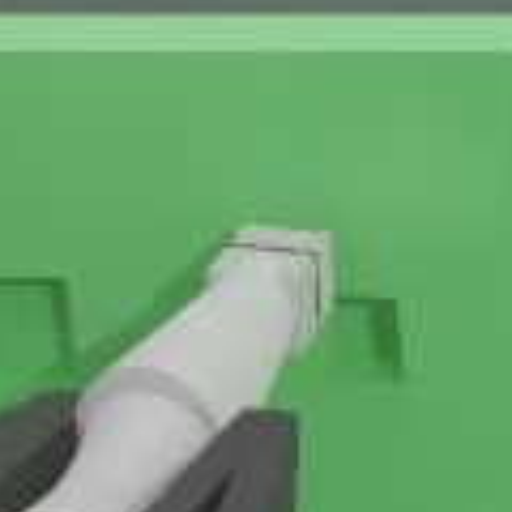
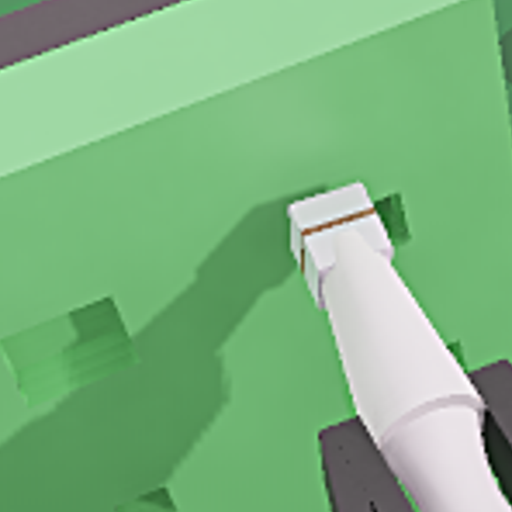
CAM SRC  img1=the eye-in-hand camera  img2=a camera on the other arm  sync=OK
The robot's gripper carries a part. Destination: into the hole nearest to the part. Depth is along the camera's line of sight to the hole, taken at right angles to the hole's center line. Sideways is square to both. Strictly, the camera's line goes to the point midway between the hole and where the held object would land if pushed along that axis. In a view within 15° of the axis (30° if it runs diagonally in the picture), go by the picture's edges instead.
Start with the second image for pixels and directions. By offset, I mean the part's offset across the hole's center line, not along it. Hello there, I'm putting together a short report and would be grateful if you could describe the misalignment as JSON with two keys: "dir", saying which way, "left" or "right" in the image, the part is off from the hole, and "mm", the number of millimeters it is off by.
{"dir": "left", "mm": 2.9}
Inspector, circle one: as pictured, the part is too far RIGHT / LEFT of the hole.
Left
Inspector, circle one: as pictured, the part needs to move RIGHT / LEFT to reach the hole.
Right
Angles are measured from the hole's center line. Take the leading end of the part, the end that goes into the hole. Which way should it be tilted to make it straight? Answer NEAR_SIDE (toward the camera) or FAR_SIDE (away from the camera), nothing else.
FAR_SIDE
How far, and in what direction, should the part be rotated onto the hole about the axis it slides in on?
7 degrees counterclockwise
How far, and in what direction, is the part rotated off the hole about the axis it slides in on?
7 degrees clockwise
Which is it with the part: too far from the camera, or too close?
Too close to the camera, 9.1 mm.
